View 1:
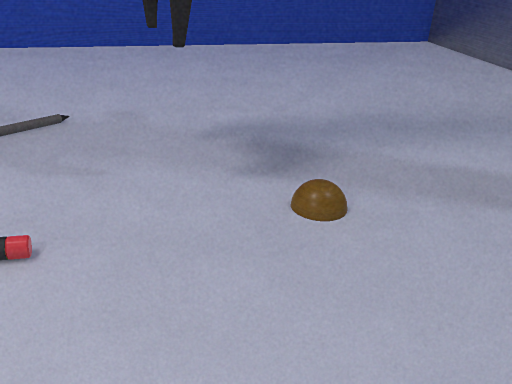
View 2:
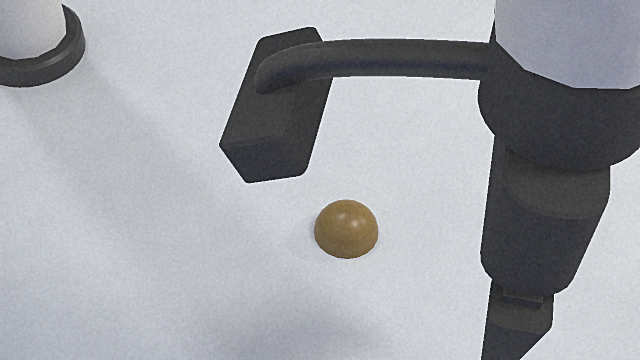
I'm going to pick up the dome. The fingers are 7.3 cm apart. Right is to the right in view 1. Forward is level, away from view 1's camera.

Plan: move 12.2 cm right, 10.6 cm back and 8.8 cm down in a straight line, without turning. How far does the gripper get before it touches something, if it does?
All the way
